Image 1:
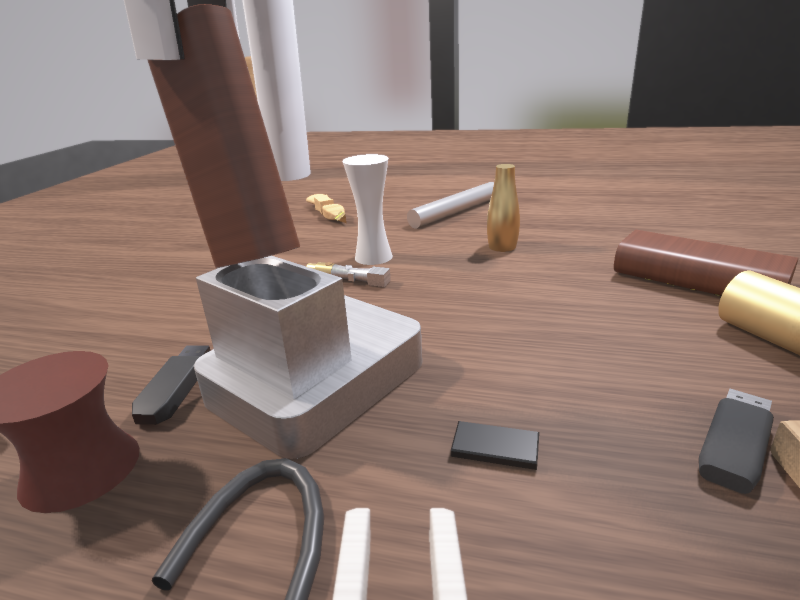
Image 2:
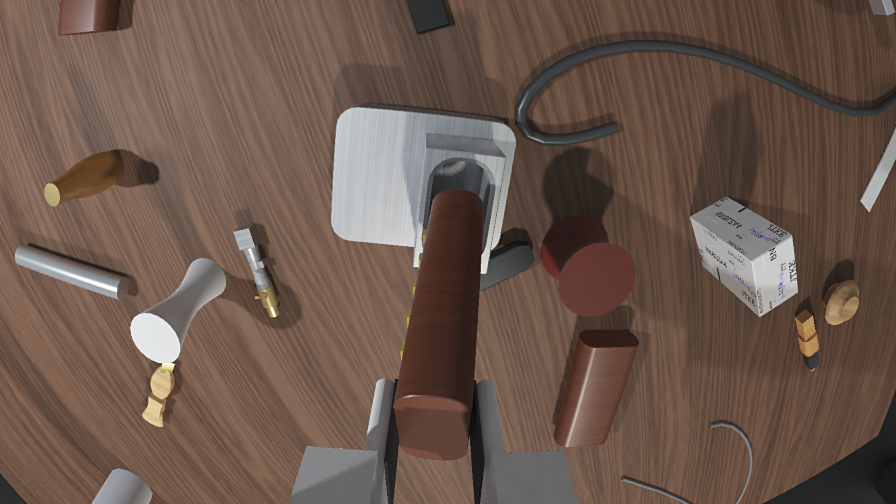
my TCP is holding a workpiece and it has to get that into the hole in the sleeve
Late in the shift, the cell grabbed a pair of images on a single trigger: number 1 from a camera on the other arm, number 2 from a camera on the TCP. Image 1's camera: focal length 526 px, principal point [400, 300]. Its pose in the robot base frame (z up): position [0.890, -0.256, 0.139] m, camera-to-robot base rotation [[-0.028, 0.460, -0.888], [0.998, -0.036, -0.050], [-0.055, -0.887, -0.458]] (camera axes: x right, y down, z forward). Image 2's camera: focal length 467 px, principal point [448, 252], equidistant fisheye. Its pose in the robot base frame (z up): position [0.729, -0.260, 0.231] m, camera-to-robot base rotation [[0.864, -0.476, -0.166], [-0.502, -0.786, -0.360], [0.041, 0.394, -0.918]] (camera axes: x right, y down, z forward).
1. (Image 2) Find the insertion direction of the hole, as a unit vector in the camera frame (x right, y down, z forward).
[-0.04, -0.39, 0.92]
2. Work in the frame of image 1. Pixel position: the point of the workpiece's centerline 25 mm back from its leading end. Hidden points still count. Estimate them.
[237, 193]
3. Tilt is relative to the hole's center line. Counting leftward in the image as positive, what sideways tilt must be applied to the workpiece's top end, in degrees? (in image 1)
-6.3°
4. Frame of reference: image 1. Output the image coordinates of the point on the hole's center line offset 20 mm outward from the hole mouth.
[258, 227]
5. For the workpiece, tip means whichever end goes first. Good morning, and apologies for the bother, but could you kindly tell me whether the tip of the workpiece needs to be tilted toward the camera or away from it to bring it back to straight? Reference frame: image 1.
Away
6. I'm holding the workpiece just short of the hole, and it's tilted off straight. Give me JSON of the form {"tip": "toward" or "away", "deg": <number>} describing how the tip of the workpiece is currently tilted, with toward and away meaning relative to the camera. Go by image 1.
{"tip": "toward", "deg": 19.0}
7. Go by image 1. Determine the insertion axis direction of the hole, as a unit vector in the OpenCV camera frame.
[0.05, 0.89, 0.46]
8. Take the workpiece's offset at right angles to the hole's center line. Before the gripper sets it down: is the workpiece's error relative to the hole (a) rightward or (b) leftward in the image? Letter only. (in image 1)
b
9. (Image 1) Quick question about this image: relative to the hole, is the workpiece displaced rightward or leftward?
It's displaced leftward.
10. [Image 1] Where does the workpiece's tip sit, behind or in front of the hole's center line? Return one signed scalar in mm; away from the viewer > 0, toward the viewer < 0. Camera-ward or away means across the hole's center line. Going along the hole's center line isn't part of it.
+3.7
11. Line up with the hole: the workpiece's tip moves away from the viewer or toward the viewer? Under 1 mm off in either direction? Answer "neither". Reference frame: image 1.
toward
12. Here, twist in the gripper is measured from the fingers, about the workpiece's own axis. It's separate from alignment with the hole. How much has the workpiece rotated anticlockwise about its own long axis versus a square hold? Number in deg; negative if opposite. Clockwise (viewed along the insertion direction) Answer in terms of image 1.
+1.0
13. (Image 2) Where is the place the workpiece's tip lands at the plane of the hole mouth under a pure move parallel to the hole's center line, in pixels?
[456, 224]
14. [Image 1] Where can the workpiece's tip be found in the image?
[257, 257]
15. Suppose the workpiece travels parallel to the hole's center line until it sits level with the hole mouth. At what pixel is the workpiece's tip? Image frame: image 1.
[260, 274]
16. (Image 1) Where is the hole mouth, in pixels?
[267, 277]
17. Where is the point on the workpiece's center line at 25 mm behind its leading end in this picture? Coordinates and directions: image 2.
[451, 276]
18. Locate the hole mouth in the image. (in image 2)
[458, 214]
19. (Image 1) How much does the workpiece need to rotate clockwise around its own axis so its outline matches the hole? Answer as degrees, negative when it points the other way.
+6.0
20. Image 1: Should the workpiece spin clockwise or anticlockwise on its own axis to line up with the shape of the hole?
clockwise
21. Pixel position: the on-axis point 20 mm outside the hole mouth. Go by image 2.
[461, 232]
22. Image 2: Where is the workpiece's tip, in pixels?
[457, 230]
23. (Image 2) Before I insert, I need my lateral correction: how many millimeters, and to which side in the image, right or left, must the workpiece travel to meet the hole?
1.5 mm, right
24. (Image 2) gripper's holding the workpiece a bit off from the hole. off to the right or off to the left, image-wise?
to the left
